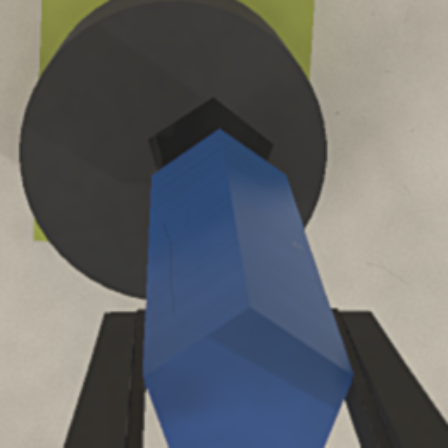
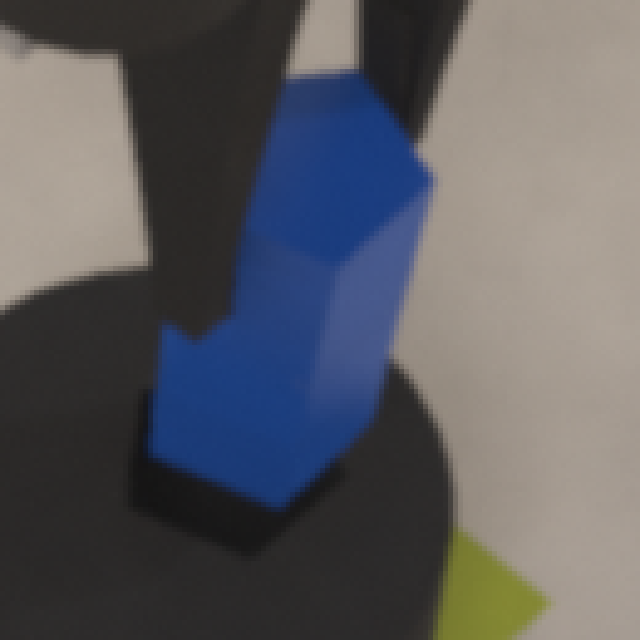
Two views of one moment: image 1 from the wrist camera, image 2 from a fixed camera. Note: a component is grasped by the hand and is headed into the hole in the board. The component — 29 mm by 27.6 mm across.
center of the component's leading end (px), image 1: (218, 195)
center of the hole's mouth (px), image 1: (209, 161)
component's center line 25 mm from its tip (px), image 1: (228, 269)
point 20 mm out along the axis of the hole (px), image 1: (215, 202)
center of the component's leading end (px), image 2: (252, 407)
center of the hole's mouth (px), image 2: (228, 459)
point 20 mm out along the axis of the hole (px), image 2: (237, 370)
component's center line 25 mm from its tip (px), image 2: (276, 298)
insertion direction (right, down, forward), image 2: [-0.08, 0.59, 0.80]
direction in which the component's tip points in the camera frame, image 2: [-0.14, 0.55, 0.82]
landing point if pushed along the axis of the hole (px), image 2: (246, 463)
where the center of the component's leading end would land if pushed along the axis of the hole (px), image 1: (214, 170)
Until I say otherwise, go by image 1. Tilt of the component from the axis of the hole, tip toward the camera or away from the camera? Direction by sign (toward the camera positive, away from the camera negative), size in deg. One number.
4.4
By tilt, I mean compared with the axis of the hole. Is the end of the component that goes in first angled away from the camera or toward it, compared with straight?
toward
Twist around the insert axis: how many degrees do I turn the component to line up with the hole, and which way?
2.5°, clockwise
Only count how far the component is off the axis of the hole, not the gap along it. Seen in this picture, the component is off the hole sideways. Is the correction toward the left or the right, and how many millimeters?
Toward the left, 1 mm
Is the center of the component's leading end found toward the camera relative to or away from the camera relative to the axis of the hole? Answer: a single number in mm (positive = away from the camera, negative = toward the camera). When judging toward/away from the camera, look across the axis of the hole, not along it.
2
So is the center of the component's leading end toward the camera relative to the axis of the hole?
no
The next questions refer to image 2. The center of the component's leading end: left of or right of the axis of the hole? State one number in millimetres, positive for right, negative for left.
2
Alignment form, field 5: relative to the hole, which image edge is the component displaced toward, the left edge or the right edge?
Right edge
